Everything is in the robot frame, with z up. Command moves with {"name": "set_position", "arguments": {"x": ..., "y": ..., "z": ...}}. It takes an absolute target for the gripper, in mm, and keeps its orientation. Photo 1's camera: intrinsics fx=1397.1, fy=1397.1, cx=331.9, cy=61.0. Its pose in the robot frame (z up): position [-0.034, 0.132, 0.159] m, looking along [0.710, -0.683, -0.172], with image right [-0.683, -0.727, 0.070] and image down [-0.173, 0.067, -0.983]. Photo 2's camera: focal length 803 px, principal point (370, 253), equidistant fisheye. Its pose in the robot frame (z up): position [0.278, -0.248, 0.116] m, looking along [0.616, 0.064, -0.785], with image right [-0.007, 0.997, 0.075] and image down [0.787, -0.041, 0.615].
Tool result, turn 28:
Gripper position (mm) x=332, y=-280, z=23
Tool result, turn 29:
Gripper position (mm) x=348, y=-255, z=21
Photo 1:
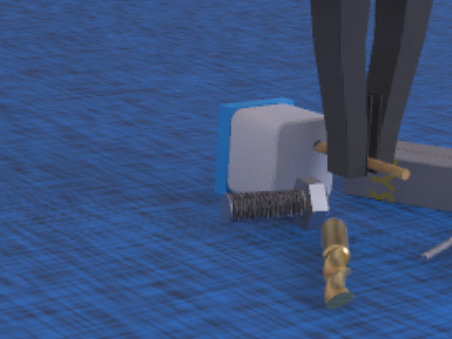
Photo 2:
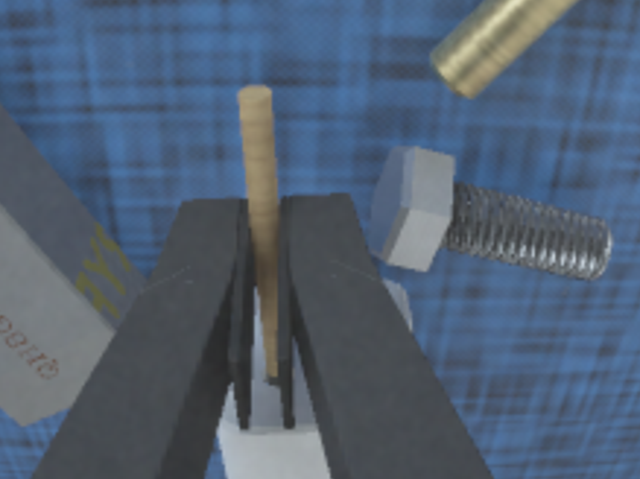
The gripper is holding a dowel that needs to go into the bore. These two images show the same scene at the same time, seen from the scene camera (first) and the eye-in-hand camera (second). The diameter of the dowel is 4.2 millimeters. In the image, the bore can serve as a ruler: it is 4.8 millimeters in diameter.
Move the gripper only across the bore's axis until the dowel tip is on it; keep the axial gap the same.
{"name": "set_position", "arguments": {"x": 348, "y": -255, "z": 21}}

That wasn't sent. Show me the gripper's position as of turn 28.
x=332, y=-280, z=23
